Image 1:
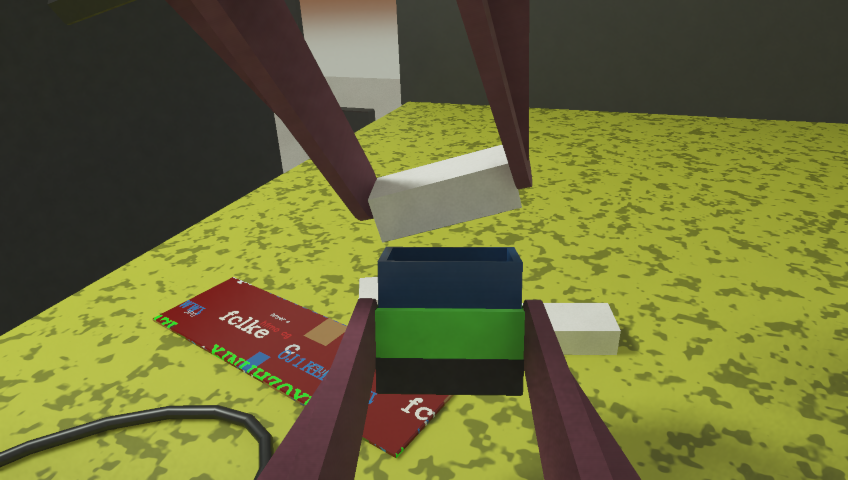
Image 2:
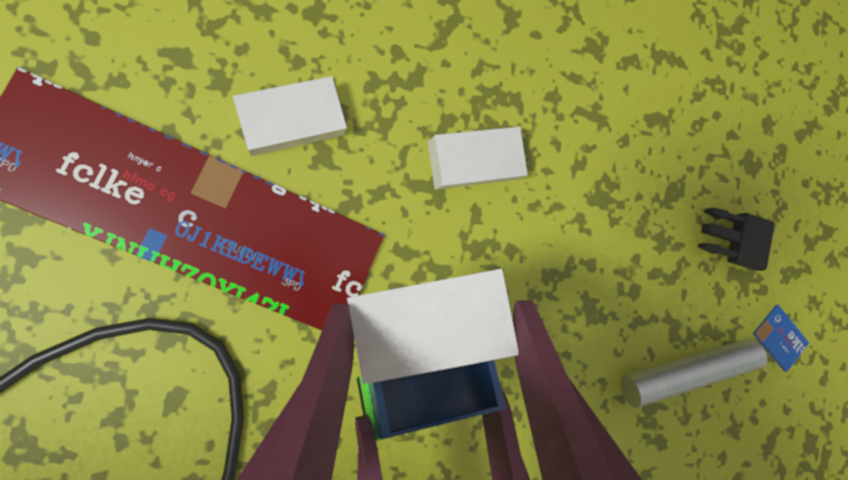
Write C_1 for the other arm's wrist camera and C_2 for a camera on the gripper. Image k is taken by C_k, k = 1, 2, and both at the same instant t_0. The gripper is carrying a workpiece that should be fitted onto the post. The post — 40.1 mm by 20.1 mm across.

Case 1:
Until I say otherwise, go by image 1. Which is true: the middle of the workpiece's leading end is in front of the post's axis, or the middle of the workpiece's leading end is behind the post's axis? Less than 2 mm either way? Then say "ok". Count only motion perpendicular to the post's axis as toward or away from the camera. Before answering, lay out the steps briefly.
Image 1: leading end at (450, 212), post at (449, 254)
Image 2: leading end at (432, 322), post at (439, 390)
Let g be the gap along the axis, d the offset away from image 1's camera, and s the offset to the right in image 1
s ≈ 0.2 mm
In image 1 it looks 13.5 mm out along the axis: 0.98 g + 0.22 d = 13.5
In image 2 it looks -20.1 mm across the axis (down is positive): -1.0 d = -20.1
Solving: g = 9.3 mm, d = 20.1 mm
=> behind
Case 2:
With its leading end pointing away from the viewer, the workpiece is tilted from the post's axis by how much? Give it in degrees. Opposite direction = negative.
+11
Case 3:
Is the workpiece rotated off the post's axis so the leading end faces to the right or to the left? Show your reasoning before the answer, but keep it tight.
Leading end at (450, 212)
10 mm back along its center line: (442, 184)
If it were straight, that would be at (450, 182)
The difference has a component of 8.0 px to the left
At about 3.11 px/mm, that's 8.0 / 3.11 = 2.6 mm
Its tail end leans asin(2.6 / 10) = 15° that way, so its leading end points to the right
=> right
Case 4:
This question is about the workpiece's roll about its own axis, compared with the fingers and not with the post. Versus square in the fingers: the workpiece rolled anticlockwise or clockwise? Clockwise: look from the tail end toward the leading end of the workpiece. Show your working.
Across its leading end, its midline runs from (386, 229) to (517, 195)
Square in the fingers, that would run from (388, 225) to (517, 199)
So it's rolled about 9° anticlockwise
=> anticlockwise
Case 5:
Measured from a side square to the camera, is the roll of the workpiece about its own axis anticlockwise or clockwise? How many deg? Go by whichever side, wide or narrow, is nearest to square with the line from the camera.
clockwise, 4°
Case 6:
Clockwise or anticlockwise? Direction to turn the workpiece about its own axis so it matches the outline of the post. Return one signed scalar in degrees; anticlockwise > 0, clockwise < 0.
+1
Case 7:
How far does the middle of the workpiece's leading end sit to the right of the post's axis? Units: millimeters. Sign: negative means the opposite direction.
+0.2
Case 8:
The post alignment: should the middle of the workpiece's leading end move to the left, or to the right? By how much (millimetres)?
left, 0.2 mm
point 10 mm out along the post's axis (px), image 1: (449, 220)
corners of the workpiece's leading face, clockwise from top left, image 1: (389, 216), (512, 185), (522, 208), (382, 243)
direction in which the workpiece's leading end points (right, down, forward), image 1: [0.27, 0.89, 0.36]
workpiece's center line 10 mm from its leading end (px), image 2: (432, 325)
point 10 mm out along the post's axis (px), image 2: (447, 388)
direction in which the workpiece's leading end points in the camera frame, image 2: [0.01, 0.08, 1.00]
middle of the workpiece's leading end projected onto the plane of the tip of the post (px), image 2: (426, 327)
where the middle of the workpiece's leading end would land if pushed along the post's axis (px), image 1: (450, 240)
